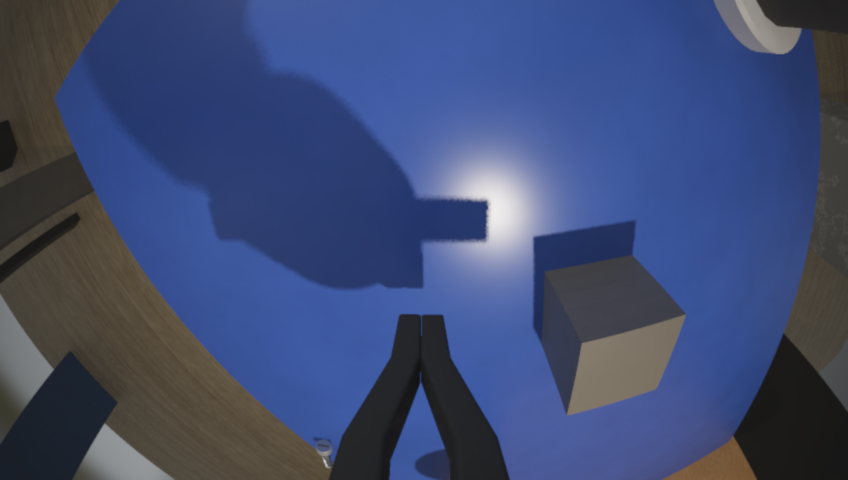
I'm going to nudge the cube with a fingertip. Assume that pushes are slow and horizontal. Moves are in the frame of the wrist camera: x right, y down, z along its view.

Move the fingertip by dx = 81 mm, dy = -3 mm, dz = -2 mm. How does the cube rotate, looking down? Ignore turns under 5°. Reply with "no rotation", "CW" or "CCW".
CW

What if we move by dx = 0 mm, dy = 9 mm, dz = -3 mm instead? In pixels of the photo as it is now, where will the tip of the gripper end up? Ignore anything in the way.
(421, 349)

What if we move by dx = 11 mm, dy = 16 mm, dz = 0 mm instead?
(445, 361)

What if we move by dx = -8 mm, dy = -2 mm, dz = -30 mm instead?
(400, 345)

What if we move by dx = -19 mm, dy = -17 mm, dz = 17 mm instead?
(384, 288)

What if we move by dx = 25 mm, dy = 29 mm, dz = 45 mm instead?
(462, 355)
